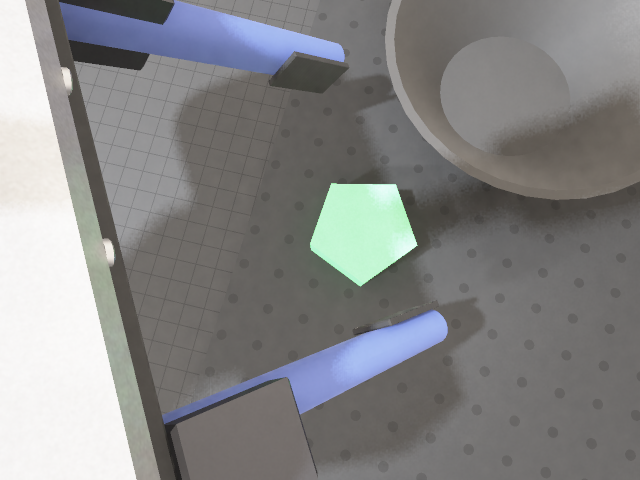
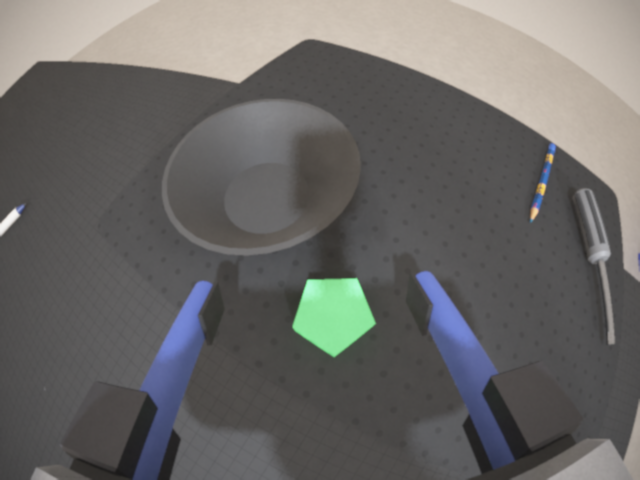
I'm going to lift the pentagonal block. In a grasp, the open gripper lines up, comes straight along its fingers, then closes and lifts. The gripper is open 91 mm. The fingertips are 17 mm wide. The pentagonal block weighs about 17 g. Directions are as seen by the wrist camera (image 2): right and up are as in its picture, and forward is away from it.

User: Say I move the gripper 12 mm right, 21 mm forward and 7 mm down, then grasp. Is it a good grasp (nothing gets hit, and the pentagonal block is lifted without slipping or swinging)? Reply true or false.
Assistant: true

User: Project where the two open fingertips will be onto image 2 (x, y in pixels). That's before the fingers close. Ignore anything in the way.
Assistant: (254, 301) and (415, 292)

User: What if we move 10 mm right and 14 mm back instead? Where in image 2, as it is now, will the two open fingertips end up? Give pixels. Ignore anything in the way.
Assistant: (233, 302) and (437, 291)
